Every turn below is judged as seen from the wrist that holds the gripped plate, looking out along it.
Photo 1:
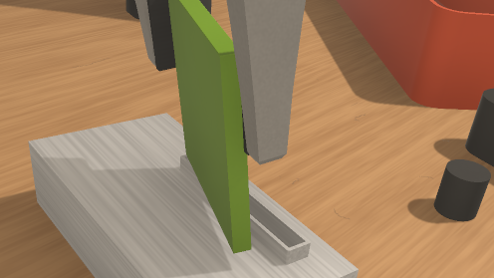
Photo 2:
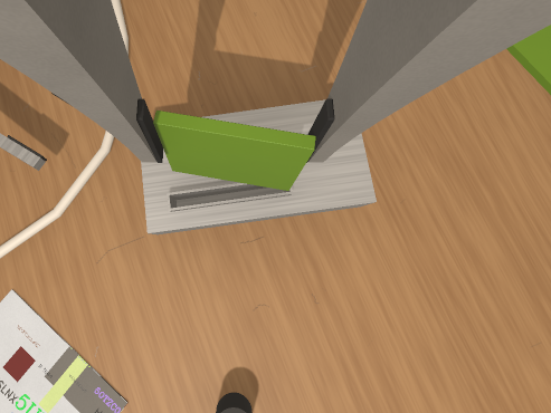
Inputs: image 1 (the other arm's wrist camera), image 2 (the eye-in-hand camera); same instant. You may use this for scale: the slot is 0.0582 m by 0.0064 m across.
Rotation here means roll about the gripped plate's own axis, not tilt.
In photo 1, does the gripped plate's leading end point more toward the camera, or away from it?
away

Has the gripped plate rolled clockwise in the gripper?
yes
